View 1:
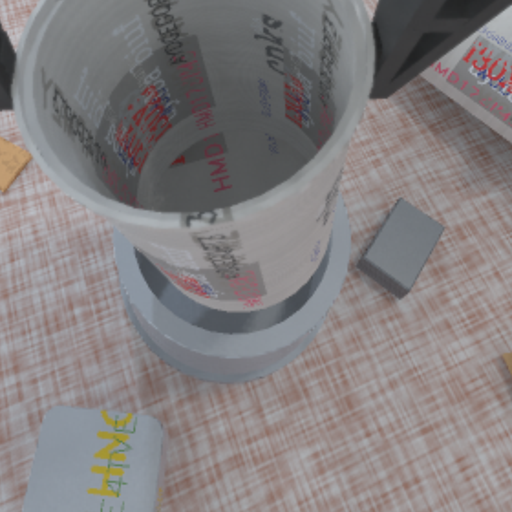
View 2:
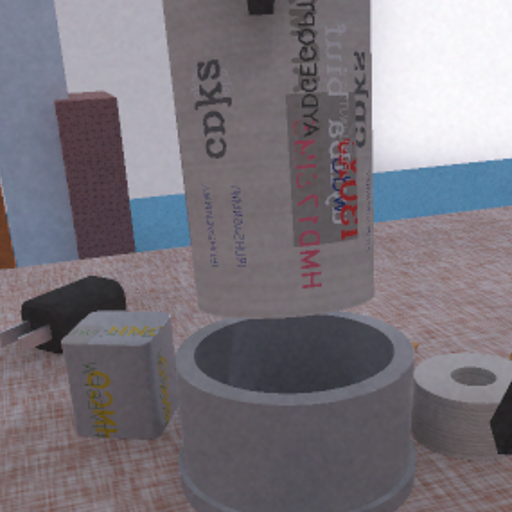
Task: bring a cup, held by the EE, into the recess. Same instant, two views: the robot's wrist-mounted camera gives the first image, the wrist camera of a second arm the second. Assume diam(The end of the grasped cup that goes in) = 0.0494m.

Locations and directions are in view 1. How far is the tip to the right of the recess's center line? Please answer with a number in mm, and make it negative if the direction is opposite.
1.1

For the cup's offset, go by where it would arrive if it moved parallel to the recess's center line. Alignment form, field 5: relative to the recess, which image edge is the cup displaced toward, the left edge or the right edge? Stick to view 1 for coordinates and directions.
Right edge

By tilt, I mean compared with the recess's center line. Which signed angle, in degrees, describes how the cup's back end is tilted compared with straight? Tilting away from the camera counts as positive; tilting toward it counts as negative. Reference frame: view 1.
-3.7°

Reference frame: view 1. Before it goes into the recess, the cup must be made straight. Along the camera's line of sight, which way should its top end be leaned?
Away from the camera

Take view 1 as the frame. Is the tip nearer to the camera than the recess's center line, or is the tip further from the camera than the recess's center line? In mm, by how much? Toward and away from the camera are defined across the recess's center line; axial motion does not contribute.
Nearer, 1.6 mm

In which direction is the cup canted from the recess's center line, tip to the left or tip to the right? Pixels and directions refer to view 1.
Right

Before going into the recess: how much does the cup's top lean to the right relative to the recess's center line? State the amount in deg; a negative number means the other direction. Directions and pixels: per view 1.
-8.0
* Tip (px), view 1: (238, 212)
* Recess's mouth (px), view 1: (232, 225)
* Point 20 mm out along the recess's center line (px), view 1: (236, 200)
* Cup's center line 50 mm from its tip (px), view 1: (216, 137)
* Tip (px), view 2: (285, 299)
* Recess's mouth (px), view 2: (293, 348)
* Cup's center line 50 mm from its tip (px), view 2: (273, 109)
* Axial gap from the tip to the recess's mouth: 15.5 mm
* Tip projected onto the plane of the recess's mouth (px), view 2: (287, 350)
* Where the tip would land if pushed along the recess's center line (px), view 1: (235, 231)

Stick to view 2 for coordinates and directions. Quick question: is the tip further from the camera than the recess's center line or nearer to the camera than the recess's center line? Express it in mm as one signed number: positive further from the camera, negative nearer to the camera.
-0.7
